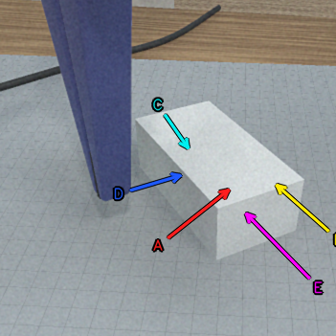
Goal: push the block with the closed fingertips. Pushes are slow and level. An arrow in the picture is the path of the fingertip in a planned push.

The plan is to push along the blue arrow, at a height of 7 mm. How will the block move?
It slides, and turns clockwise by about 15° (seen from above).
